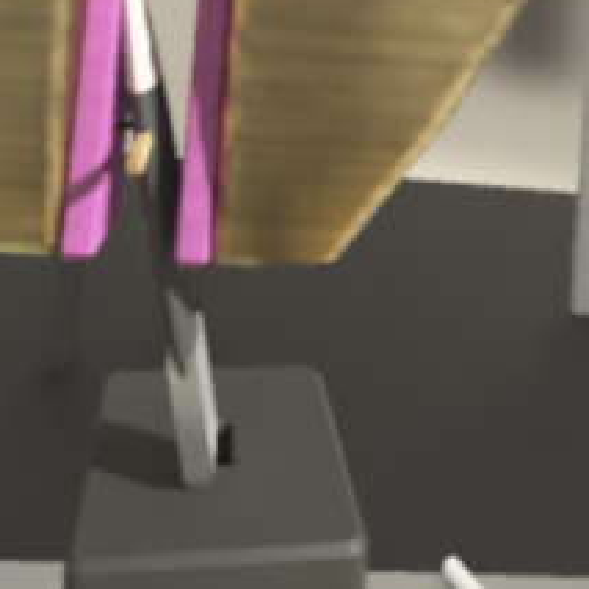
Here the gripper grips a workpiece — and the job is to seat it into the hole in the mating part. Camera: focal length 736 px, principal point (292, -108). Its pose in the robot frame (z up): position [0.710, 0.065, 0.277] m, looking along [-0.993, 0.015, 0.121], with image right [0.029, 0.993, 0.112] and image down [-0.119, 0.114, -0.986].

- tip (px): (203, 463)
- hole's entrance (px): (216, 442)
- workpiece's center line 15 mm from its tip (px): (164, 206)
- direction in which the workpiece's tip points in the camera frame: [0.13, 0.99, 0.07]
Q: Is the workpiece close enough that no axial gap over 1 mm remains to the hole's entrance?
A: yes
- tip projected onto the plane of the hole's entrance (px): (202, 477)
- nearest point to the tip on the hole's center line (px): (216, 430)
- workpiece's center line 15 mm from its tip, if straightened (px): (213, 186)
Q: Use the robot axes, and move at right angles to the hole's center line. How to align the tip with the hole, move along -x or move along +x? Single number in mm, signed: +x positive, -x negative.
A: -2.9
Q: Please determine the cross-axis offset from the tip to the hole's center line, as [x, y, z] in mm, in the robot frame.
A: [-2.9, 0.5, 0.1]
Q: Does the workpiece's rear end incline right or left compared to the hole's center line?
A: left
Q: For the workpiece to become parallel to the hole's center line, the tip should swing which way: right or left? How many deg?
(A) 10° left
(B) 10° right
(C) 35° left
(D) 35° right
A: A
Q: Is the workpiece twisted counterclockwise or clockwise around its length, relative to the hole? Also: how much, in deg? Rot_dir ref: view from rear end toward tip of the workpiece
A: 5° clockwise
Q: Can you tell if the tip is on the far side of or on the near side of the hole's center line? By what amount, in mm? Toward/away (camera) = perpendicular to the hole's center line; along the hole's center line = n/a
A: 2.9 mm to the near side
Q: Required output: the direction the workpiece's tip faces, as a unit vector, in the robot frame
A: [-0.18, 0.24, -0.95]
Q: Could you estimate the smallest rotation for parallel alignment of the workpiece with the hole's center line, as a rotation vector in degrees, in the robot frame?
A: [-9, -9, -1]
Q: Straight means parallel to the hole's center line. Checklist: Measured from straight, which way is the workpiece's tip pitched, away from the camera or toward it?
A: The tip is pitched 9° away from the camera.
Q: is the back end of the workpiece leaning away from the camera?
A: no
